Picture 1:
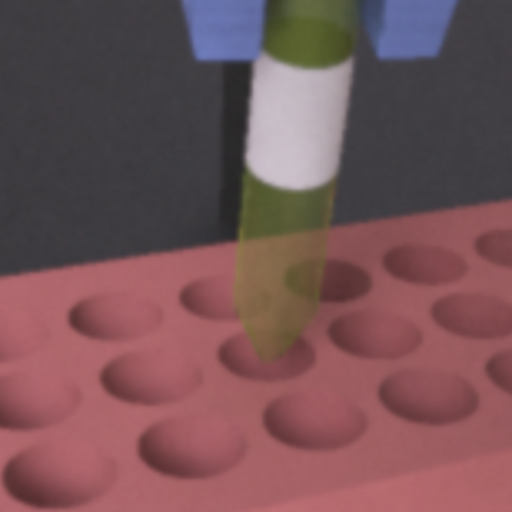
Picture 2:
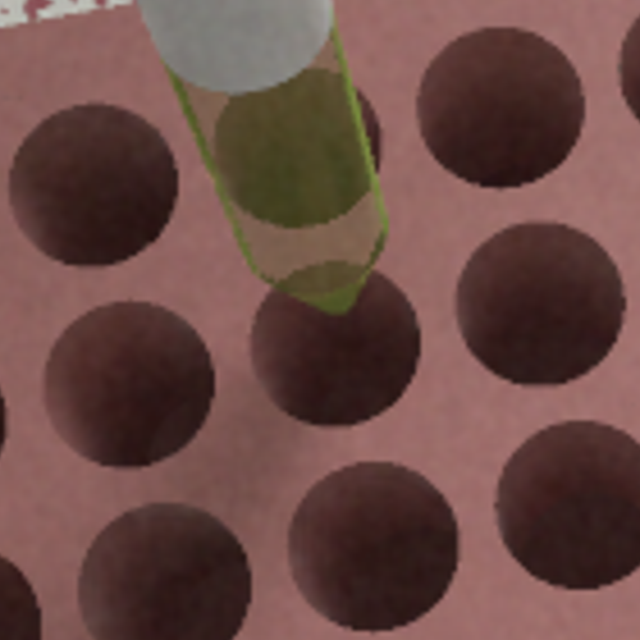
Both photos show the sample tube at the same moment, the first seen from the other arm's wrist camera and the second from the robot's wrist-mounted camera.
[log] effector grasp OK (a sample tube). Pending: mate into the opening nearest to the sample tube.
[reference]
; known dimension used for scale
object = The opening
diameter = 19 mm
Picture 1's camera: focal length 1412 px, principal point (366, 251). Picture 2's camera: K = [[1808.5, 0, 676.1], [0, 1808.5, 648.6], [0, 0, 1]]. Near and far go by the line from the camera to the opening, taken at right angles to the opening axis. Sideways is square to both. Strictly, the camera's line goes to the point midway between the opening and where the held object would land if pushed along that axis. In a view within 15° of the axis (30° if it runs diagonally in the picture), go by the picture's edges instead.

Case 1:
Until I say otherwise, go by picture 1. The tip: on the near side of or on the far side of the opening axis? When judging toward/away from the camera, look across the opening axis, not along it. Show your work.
Picture 1: tip at (269, 355), opening at (267, 354)
Picture 2: tip at (336, 298), opening at (335, 343)
Let g be the gap along the axis, d the offset away from picture 1's camera, and s the offset to the right in picture 1
s ≈ 0.4 mm
In picture 1 it looks -0.2 mm out along the axis: 0.85 g + 0.53 d = -0.2
In picture 2 it looks 4.0 mm out along the axis: 0.31 g - 0.68 d + 0.67 s = 4.0
Solving: g = 2.5 mm, d = -4.4 mm
Final answer: near side

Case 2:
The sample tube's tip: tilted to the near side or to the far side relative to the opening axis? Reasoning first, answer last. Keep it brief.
If it were straight, the sample tube would be seen about 58° from end-on
It's seen about 45° from end-on
Its rear end leans 58 - 45 = 13° to the near side, so its tip points to the far side
Final answer: far side

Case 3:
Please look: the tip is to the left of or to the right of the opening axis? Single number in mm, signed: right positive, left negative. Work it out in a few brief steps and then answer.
Tip at (269, 355), opening at (267, 354)
Gap along the axis ≈ 2.5 mm
Pushed straight in, it lands at (268, 367)
Its miss has a component of 2.0 px right
Scale that way ≈ 5.22 px/mm
Offset = 2.0 / 5.22 = 0.4 mm
Final answer: 0.4

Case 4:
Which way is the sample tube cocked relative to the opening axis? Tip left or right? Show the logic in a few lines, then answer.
Tip at (269, 355)
50 mm back along its center line: (294, 145)
If it were straight, that would be at (279, 111)
The difference has a component of 15.6 px right
At about 5.9 px/mm, that's 15.6 / 5.9 = 2.6 mm
Its rear end leans asin(2.6 / 50) = 3° that way, so its tip points left
Final answer: left
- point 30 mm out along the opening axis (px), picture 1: (273, 215)
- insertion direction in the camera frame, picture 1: [-0.07, 0.88, 0.47]
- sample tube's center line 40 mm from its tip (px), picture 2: (259, 67)
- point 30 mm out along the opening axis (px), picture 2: (279, 257)
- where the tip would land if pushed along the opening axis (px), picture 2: (340, 305)
